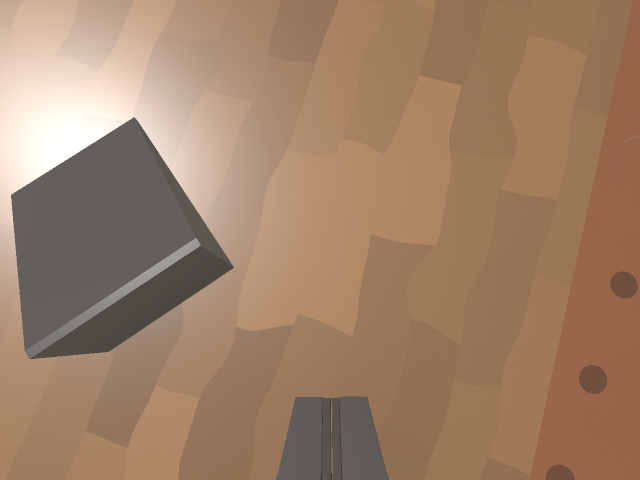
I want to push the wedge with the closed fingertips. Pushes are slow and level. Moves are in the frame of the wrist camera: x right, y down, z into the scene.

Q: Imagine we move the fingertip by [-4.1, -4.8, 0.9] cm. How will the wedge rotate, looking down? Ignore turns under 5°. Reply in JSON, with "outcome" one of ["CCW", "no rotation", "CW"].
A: {"outcome": "CCW"}
